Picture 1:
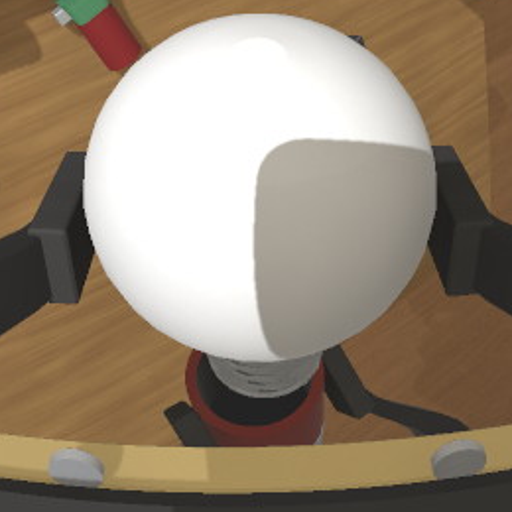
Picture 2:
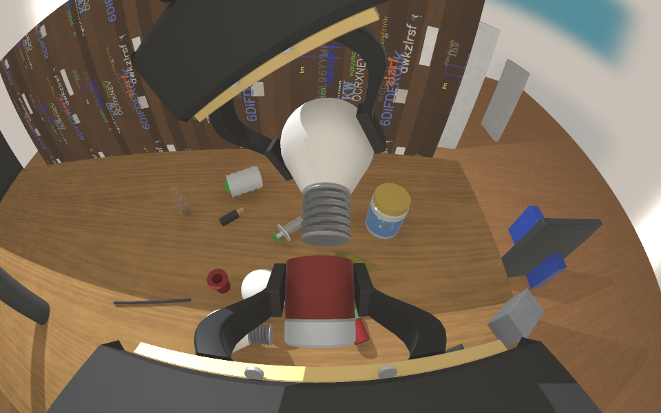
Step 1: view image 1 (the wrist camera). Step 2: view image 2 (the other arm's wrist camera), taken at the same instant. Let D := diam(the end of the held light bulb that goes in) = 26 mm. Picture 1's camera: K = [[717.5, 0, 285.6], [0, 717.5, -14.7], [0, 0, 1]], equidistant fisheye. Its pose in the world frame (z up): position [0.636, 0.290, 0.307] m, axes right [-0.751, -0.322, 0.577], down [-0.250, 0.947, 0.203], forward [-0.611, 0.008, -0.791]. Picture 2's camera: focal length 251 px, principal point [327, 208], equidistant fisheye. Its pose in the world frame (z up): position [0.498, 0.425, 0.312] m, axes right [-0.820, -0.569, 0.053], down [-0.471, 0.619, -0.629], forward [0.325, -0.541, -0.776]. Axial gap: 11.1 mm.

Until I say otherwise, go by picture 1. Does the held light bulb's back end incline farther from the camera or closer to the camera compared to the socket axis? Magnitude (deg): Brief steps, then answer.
If it were straight, the held light bulb would be seen about 27° from end-on
It's seen about 26° from end-on
Its back end leans 27 - 26 = 1° closer to the camera, so its leading end points farther from the camera
Answer: 1° closer
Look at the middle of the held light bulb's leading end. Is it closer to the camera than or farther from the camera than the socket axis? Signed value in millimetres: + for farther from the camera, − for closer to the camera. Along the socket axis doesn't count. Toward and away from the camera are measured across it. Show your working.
Picture 1: leading end at [264, 349], socket at [254, 374]
Picture 2: leading end at [325, 241], socket at [319, 263]
Let g be the gap along the axis, d the offset away from picture 1's camera, and s the offset to the right in picture 1
s ≈ 3.1 mm
In picture 1 it looks 5.3 mm out along the axis: 0.43 g + 0.9 d - 0.02 s = 5.3
In picture 2 it looks 11.0 mm out along the axis: 0.98 g - 0.18 d + 0.09 s = 11.0
Solving: g = 11.1 mm, d = 0.7 mm
Answer: 0.7
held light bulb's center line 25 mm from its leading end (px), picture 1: [262, 294]
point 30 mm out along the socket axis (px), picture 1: [243, 312]
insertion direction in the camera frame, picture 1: [0.04, 0.83, 0.56]
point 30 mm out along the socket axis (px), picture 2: [319, 207]
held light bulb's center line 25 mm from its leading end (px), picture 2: [326, 195]
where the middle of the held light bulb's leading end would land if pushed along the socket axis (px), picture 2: [325, 262]
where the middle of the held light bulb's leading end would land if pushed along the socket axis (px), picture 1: [266, 370]
